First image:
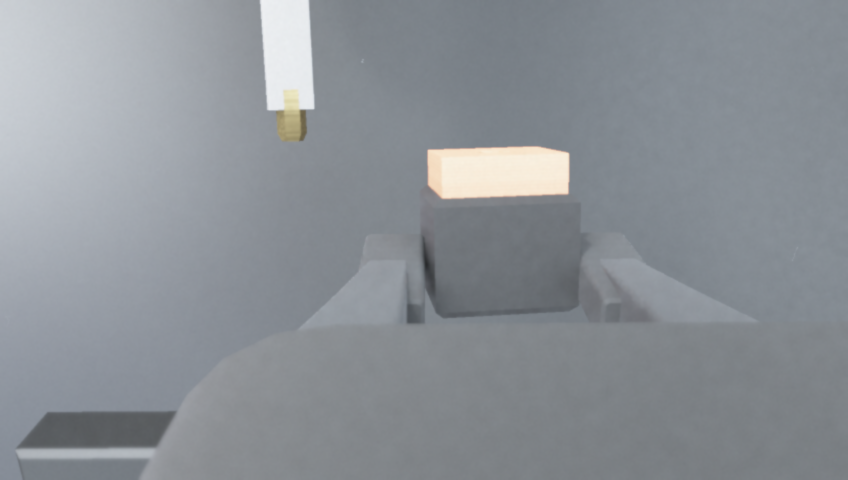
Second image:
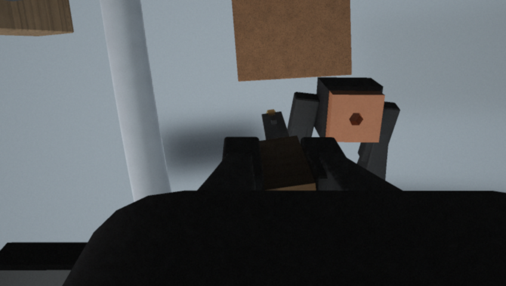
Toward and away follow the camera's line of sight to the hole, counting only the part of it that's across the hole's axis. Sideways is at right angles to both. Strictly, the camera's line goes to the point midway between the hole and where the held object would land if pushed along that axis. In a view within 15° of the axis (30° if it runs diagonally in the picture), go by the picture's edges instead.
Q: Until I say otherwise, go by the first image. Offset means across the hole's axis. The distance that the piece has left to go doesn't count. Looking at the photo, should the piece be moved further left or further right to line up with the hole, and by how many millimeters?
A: Further right, 31 mm
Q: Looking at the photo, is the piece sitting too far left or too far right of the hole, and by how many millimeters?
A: Too far left, 31 mm
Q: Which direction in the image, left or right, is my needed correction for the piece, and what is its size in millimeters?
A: Right, 31 mm
